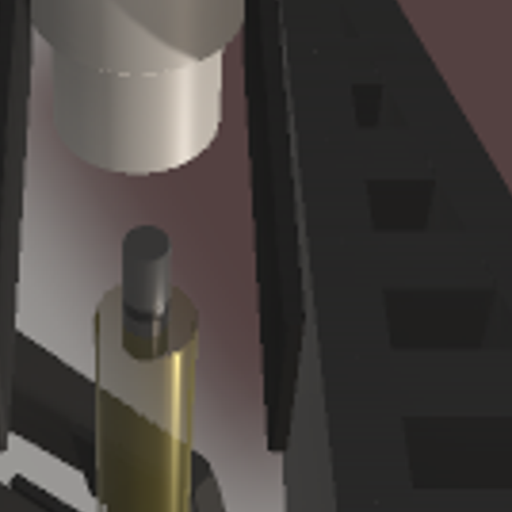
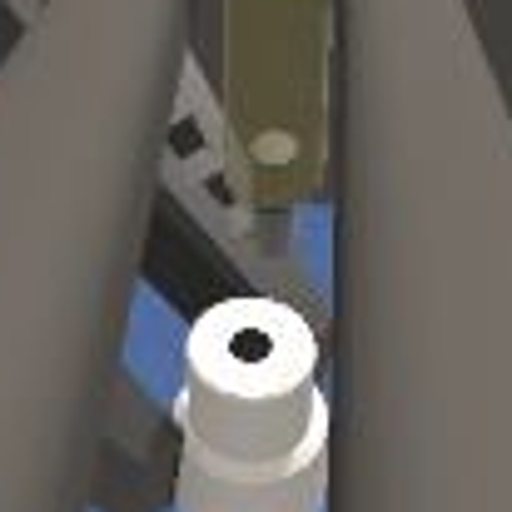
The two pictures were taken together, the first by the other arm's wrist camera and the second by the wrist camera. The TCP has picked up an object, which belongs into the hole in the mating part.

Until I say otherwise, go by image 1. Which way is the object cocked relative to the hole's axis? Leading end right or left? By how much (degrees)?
0.0°
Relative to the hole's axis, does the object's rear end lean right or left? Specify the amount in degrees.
0.0°
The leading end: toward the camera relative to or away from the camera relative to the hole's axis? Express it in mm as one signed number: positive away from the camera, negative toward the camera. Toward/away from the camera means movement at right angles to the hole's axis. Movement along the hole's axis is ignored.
1.7
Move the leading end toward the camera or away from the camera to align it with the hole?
Toward
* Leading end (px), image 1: (146, 242)
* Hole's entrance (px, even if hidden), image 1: (136, 117)
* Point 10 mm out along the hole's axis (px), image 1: (135, 212)
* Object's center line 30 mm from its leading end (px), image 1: (143, 468)
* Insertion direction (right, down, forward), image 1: [0.01, -0.81, -0.59]
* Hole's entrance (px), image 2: (250, 345)
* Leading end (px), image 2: (272, 243)
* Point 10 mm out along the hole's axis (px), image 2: (251, 276)
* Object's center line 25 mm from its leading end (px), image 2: (276, 37)
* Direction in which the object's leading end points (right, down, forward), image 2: [0.02, 0.77, 0.63]
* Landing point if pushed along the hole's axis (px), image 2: (270, 351)
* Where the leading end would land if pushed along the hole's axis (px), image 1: (148, 101)
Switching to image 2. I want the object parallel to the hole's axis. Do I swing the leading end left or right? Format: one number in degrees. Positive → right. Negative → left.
0.0
